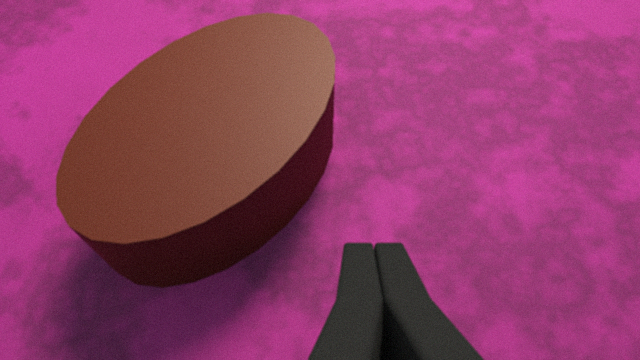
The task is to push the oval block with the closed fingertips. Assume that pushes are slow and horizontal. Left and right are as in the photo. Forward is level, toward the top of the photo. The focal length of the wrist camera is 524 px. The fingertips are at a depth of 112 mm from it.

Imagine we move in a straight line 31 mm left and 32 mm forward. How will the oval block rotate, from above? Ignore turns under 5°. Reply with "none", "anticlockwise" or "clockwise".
none

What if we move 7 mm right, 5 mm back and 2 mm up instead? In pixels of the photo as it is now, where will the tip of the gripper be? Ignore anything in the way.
(409, 314)

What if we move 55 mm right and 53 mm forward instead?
(571, 92)

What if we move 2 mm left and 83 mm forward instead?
(349, 11)
